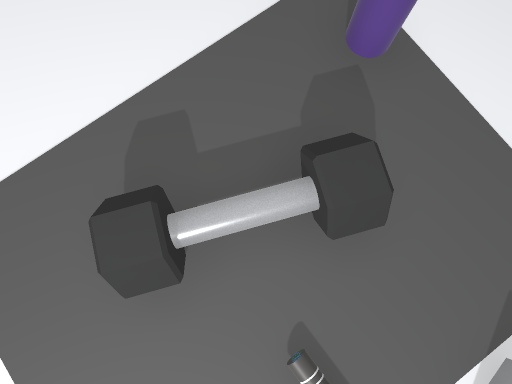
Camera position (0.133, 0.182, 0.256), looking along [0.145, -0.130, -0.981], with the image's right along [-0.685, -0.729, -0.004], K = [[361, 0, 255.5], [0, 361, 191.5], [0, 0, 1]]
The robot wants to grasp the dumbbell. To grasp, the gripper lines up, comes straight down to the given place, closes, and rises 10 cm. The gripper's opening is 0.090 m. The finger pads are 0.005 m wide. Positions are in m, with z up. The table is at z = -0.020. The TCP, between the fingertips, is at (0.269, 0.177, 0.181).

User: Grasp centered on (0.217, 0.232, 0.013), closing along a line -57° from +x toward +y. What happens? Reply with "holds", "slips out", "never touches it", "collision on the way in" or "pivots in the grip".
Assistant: slips out
